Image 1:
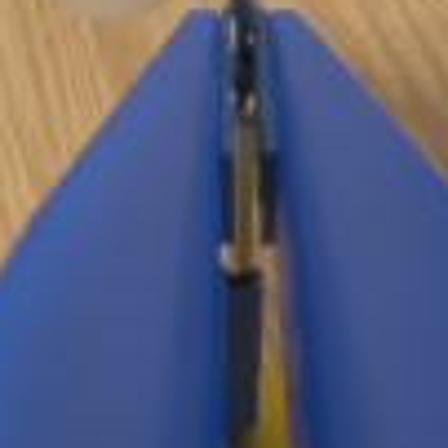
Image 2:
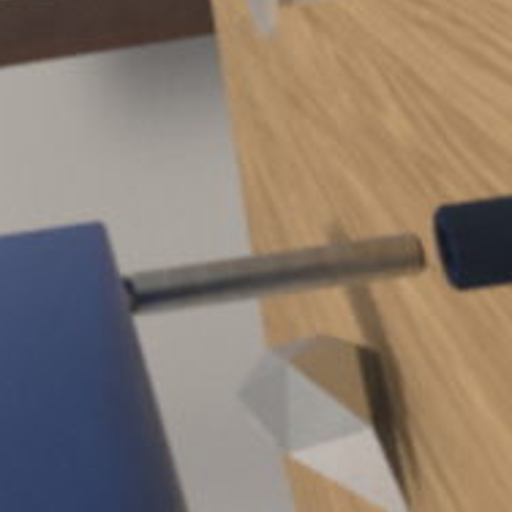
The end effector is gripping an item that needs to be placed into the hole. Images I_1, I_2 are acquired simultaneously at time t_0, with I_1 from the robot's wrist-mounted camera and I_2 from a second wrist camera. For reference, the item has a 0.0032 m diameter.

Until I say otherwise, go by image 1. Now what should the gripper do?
It's lined up and straight, so guide it straight in.
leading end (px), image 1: (238, 266)
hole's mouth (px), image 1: (238, 276)
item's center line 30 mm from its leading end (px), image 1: (242, 55)
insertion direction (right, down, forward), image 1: [0.00, 0.90, 0.45]
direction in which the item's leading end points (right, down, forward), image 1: [0.00, 0.90, 0.45]
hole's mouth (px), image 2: (444, 248)
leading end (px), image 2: (420, 252)
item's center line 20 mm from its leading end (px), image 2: (158, 291)
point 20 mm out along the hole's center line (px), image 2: (182, 287)
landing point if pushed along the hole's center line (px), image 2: (444, 249)
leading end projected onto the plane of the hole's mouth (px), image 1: (238, 277)
